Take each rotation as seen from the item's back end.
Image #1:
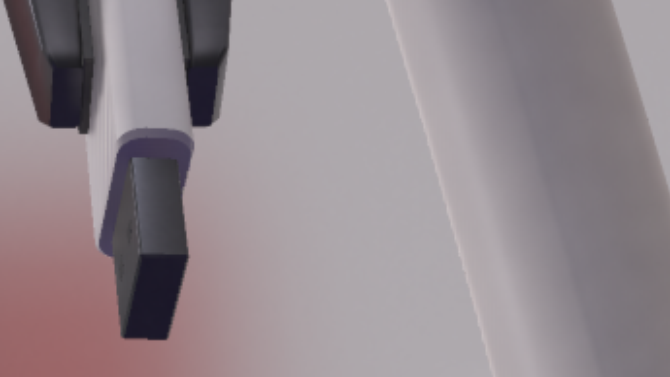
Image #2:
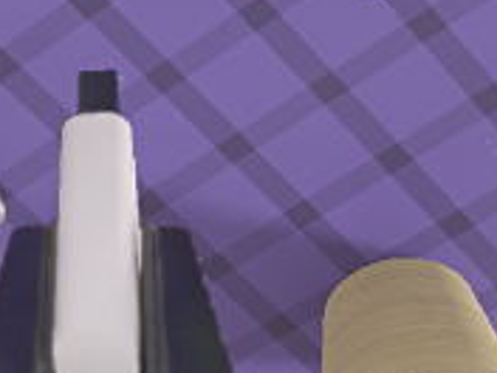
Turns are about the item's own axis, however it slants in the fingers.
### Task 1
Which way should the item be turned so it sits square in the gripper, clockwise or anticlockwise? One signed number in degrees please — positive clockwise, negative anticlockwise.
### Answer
5

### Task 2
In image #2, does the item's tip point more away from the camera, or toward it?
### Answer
away
